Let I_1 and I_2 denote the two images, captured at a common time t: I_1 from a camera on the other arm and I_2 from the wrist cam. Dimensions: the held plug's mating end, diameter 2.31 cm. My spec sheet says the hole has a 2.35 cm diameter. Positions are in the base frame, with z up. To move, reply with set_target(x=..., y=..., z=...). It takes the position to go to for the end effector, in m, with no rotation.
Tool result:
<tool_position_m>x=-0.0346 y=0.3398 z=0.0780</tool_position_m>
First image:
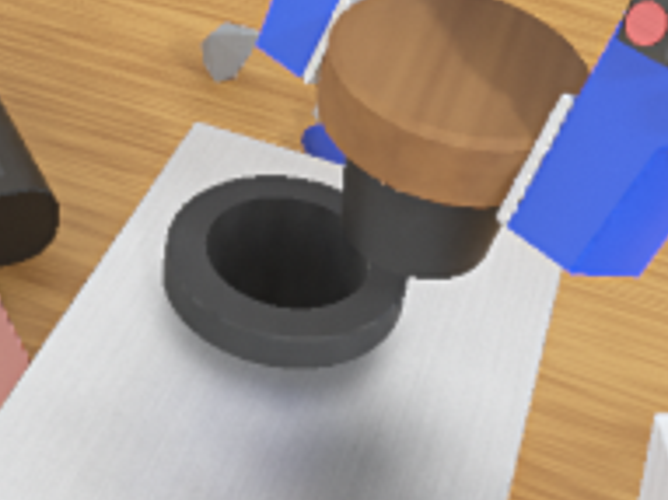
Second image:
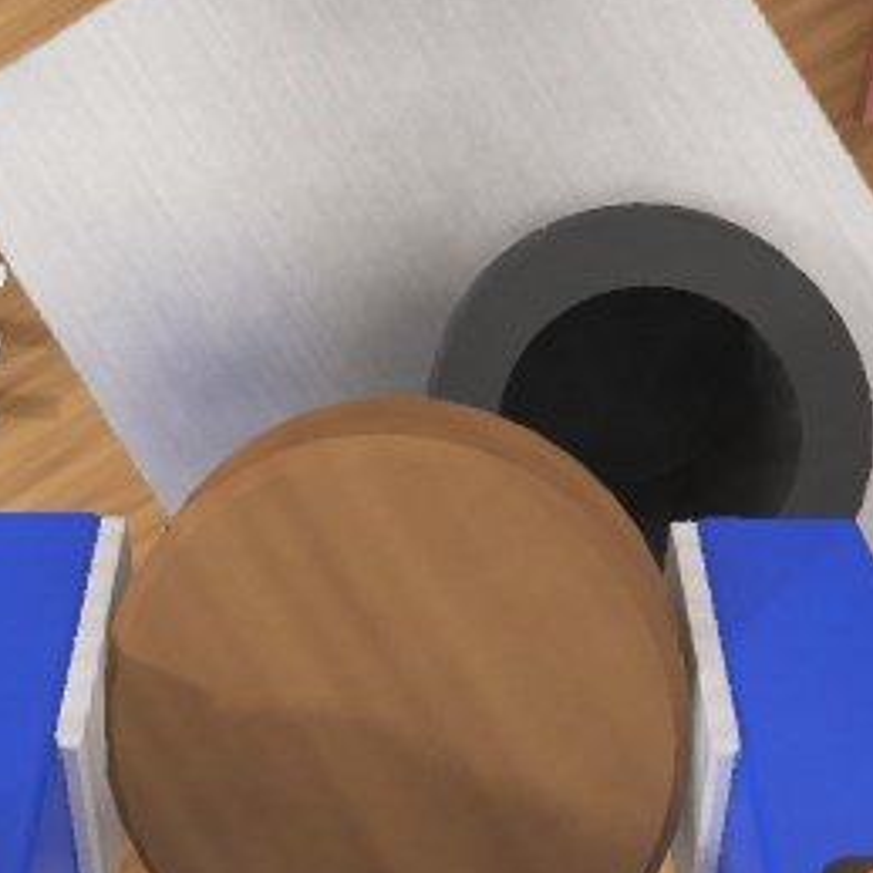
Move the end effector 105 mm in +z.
set_target(x=-0.0346, y=0.3398, z=0.1830)
